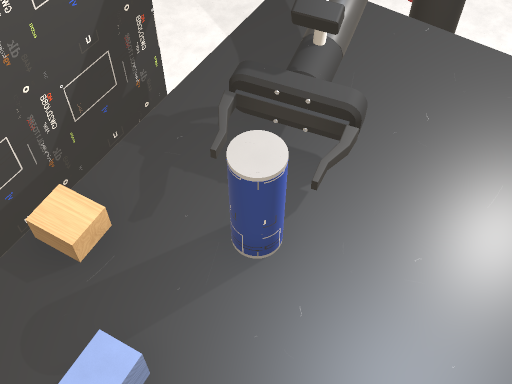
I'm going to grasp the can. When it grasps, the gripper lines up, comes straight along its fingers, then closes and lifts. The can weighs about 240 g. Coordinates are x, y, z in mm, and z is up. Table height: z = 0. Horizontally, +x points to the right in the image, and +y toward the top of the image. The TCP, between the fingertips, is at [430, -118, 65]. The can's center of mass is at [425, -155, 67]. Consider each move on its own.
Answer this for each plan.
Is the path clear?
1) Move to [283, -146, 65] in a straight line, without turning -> No
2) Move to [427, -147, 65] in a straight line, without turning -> Yes
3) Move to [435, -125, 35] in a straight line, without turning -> Yes
